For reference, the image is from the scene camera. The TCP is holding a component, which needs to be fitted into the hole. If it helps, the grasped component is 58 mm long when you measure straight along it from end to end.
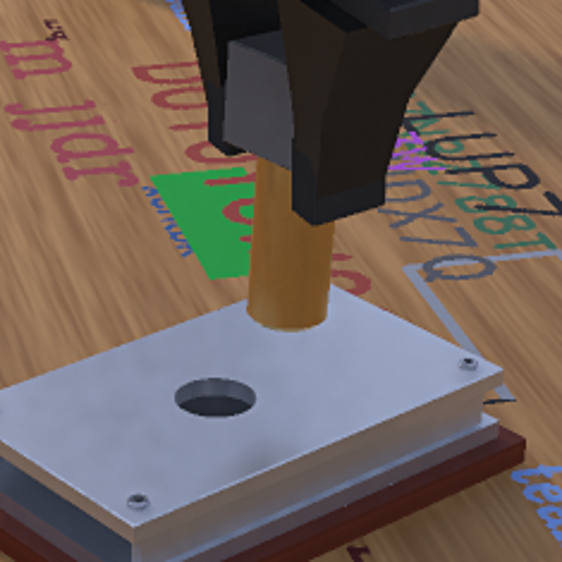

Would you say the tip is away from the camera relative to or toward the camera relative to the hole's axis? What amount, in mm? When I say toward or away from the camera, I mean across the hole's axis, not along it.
Toward, 0.5 mm
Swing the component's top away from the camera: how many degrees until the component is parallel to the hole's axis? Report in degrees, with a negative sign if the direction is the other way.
-2
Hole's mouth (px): (215, 397)
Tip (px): (286, 318)
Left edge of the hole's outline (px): (174, 396)
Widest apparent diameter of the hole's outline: 82 px
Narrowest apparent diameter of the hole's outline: 39 px
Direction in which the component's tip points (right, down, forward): [-0.04, 0.87, 0.50]
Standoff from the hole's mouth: 19.3 mm
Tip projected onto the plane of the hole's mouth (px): (283, 400)
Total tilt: 3°
